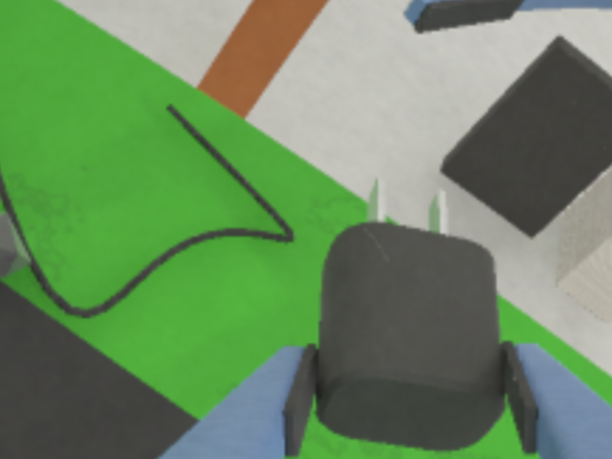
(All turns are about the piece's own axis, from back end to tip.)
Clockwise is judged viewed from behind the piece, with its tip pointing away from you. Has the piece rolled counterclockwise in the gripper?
No
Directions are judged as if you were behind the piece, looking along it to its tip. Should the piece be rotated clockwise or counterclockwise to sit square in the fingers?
Counterclockwise
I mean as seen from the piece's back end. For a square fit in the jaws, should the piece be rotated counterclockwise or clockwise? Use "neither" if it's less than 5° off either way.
Counterclockwise
